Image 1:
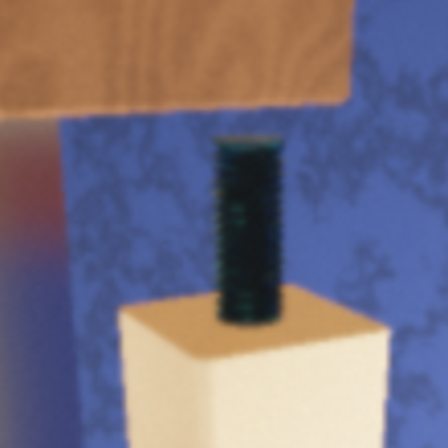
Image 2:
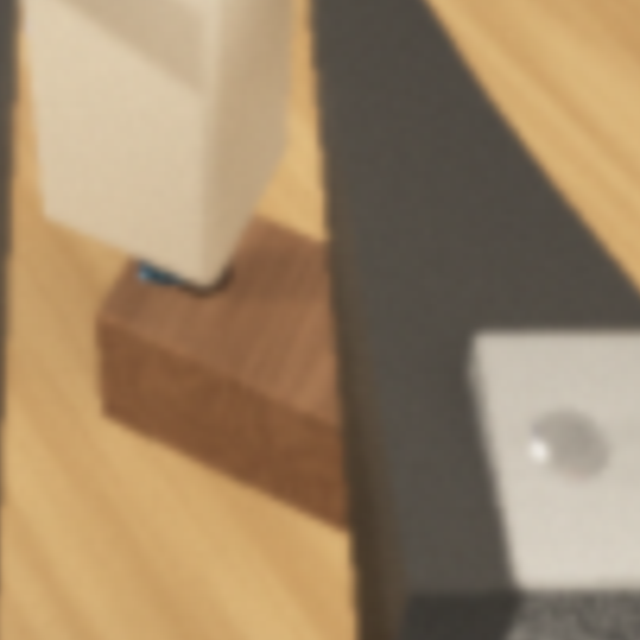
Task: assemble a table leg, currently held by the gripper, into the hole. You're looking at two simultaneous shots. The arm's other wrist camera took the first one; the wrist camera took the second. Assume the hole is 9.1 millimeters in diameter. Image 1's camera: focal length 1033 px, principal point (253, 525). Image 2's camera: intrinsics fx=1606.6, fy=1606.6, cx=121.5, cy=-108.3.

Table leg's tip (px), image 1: (248, 137)
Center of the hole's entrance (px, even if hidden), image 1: (204, 96)
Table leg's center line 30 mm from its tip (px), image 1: (250, 410)
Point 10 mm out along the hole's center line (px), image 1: (206, 197)
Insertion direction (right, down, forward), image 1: [0.00, -0.89, -0.46]
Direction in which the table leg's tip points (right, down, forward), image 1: [-0.01, -0.89, -0.46]
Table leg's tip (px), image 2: (168, 262)
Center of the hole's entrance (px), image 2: (201, 267)
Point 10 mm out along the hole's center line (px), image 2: (202, 225)
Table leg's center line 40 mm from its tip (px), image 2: (165, 70)
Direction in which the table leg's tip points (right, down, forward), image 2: [0.03, 0.71, 0.71]
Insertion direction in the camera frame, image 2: [0.02, 0.71, 0.71]
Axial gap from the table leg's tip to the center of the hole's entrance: 4 mm
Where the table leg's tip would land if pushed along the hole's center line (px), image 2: (168, 277)
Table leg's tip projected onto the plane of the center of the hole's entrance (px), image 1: (248, 98)

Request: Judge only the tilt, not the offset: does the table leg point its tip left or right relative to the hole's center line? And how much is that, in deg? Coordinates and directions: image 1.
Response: Left, 1°

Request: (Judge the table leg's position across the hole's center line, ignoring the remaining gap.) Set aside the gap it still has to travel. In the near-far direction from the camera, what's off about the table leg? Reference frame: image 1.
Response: It's too near the camera.

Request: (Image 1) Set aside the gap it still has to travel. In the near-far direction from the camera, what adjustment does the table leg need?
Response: Move it farther from the camera.

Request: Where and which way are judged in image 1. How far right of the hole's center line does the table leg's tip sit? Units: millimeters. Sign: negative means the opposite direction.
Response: +4

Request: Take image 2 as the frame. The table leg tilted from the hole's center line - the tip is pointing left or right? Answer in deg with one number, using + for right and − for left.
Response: +1

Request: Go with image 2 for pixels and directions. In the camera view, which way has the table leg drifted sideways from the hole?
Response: To the left

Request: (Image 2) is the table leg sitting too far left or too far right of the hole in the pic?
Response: too far left

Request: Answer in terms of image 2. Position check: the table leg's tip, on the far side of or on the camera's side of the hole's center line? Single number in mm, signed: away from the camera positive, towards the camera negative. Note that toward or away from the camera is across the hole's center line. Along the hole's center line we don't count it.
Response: -2

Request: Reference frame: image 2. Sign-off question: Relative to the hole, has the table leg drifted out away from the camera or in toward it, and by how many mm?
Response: In toward the camera, 2 mm
